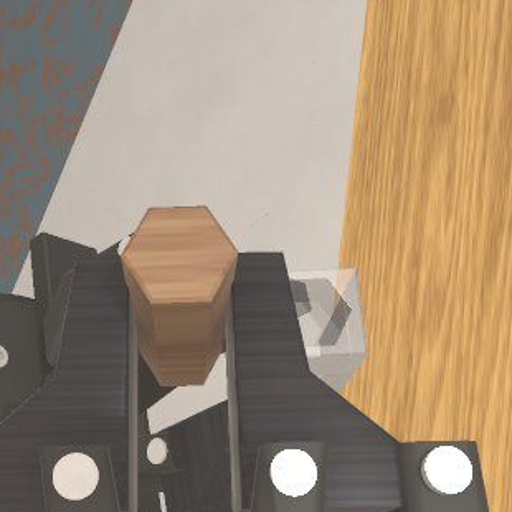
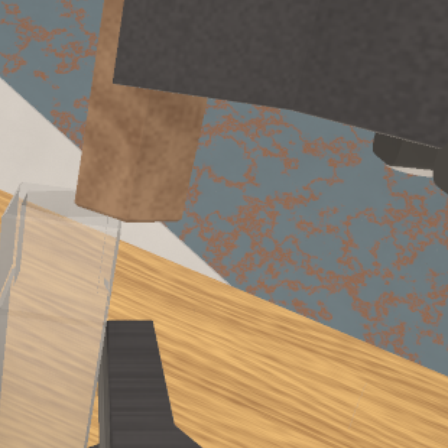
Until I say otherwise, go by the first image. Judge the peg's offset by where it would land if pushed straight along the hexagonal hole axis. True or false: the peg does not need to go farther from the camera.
False
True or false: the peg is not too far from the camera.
True
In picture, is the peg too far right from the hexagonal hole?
No
